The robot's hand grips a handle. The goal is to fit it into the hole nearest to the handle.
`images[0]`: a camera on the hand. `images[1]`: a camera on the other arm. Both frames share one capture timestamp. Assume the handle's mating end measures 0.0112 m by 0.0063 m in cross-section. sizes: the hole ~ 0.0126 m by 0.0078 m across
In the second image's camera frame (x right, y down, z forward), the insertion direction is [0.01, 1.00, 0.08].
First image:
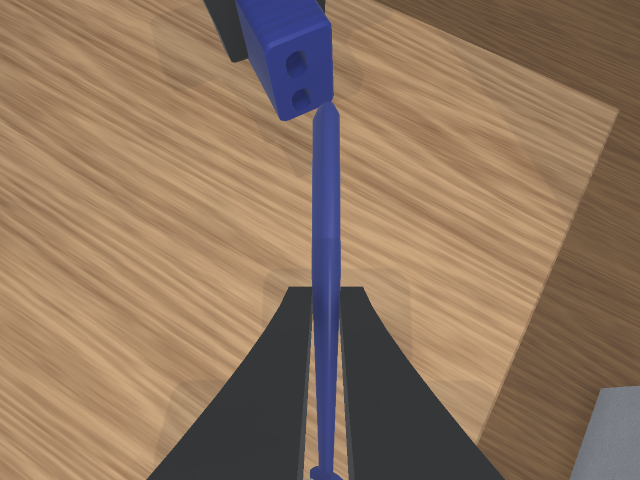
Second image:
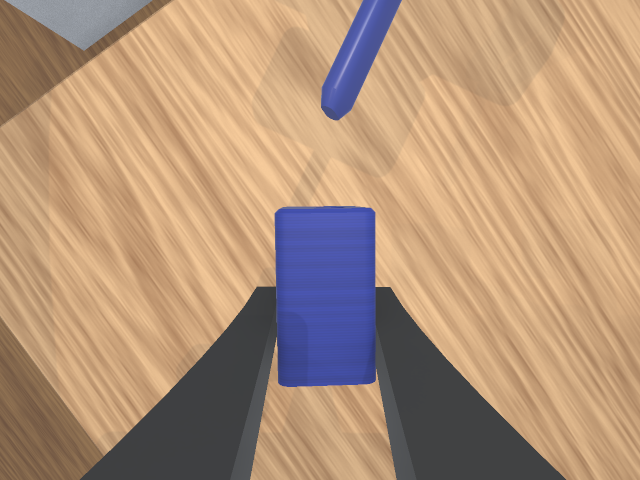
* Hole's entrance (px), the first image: [296, 65]
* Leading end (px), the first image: [325, 106]
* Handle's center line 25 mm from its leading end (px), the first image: [325, 181]
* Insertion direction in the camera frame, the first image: [-0.43, -0.84, 0.33]
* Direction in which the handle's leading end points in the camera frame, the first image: [0.00, -0.98, 0.19]
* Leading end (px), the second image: [330, 113]
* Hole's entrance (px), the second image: [330, 207]
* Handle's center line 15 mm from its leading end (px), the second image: [354, 61]
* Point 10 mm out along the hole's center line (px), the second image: [330, 169]
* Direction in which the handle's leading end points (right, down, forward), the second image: [-0.41, 0.90, -0.11]
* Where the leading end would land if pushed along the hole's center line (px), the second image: [331, 207]
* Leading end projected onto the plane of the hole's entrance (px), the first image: [296, 55]
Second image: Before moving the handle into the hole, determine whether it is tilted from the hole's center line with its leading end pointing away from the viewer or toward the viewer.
Toward
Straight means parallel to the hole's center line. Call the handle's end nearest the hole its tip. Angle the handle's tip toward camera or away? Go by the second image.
away
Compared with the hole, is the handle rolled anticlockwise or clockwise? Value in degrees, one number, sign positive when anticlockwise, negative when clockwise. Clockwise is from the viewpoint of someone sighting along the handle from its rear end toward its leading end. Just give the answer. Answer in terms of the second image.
-30
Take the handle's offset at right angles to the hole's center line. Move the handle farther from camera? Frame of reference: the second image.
Yes
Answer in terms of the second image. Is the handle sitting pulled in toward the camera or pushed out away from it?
Pulled in toward the camera, 5 mm.
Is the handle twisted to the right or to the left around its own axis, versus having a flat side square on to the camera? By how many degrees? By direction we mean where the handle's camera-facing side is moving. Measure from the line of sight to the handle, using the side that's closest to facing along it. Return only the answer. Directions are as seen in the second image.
Left, 33 degrees
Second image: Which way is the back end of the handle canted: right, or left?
It's canted right.
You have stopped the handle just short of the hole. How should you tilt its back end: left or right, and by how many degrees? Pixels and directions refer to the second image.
Left, 25°
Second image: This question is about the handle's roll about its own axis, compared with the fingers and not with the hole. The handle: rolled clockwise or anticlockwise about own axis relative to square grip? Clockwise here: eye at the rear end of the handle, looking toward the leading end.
Clockwise
